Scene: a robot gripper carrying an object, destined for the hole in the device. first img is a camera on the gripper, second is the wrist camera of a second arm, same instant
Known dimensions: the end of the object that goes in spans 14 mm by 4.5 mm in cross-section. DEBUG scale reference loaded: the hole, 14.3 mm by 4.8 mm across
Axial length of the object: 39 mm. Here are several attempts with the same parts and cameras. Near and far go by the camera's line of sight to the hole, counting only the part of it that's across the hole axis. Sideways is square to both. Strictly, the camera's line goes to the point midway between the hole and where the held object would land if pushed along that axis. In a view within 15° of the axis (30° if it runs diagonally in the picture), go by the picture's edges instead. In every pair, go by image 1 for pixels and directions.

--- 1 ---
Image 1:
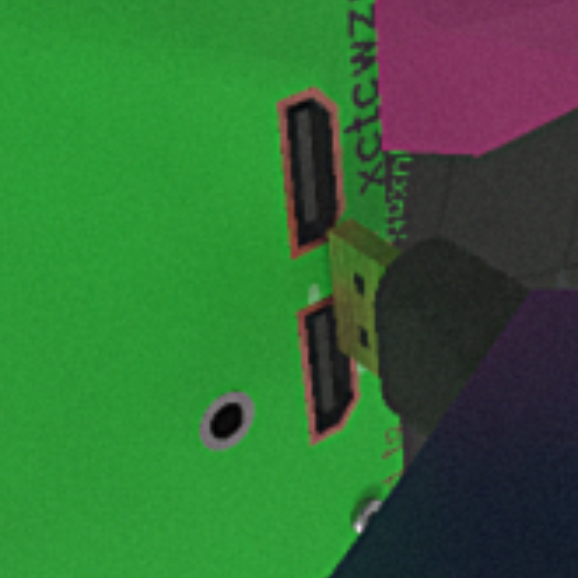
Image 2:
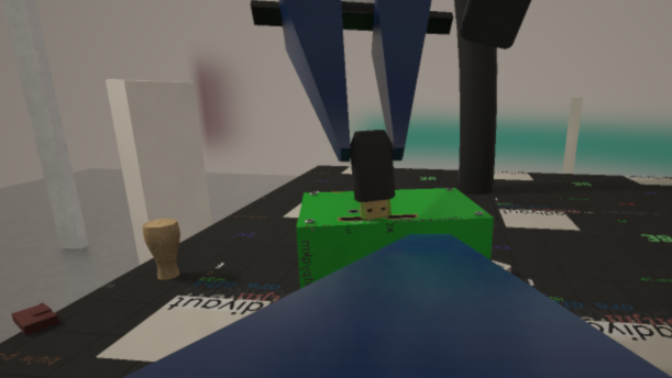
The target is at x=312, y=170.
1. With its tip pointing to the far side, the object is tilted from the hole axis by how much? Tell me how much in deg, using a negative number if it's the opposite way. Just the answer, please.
-2

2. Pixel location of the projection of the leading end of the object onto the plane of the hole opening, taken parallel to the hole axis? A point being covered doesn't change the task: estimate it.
x=342, y=274

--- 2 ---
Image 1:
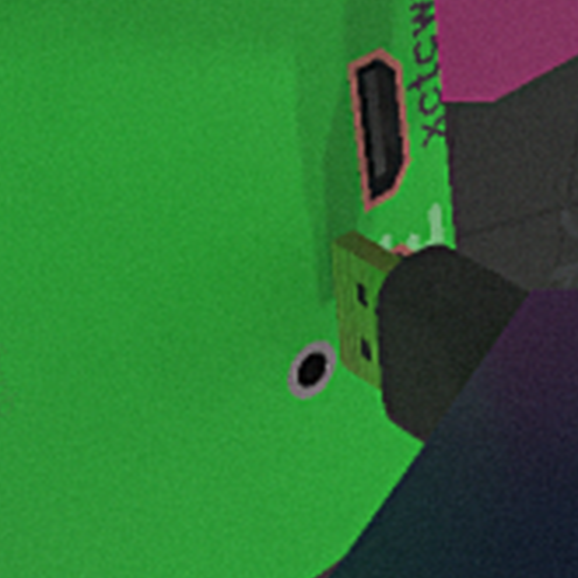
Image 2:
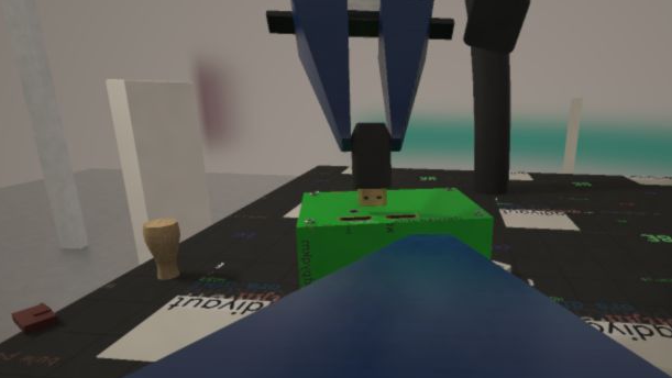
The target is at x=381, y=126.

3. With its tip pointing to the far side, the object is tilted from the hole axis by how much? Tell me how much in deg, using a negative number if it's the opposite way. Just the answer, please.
2

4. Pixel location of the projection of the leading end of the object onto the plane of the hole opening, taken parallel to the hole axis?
x=327, y=279
